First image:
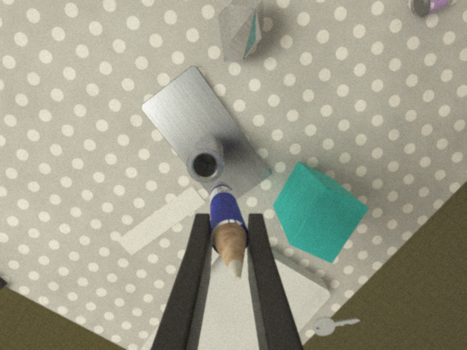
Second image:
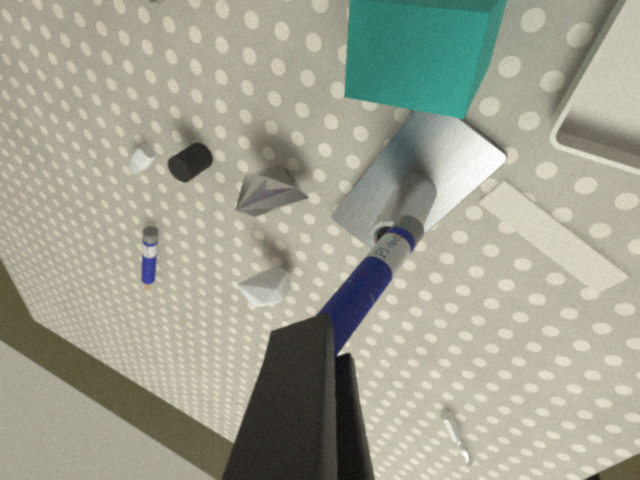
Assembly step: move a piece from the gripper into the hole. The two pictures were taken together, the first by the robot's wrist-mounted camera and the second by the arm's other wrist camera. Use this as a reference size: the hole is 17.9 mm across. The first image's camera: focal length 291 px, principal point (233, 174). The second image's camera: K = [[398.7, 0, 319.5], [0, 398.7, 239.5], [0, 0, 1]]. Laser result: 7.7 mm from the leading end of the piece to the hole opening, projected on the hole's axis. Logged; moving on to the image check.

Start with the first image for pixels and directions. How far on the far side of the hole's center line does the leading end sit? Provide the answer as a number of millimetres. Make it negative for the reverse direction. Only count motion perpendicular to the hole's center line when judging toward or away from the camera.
16.4

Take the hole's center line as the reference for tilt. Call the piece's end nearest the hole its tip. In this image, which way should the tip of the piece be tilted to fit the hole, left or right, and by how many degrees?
Right, 2 degrees

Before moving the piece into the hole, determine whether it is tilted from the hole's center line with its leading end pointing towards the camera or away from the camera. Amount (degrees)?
8° away

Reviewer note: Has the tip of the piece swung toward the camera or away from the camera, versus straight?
The tip has swung 8° away from the camera.

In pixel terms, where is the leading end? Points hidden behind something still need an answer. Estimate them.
(221, 192)

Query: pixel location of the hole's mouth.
(205, 166)

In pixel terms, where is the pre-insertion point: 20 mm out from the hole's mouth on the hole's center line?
(203, 173)

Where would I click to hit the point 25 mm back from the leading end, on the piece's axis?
(222, 200)

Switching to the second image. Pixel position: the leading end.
(410, 227)

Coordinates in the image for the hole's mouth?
(390, 240)

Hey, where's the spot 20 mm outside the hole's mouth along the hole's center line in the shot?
(379, 261)

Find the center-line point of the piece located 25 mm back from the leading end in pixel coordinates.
(389, 254)

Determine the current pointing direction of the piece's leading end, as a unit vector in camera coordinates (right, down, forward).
[0.55, -0.54, 0.64]

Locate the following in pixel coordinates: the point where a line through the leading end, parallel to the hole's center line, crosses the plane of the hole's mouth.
(414, 219)

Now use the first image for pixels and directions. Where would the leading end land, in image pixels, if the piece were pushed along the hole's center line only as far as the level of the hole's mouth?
(221, 188)
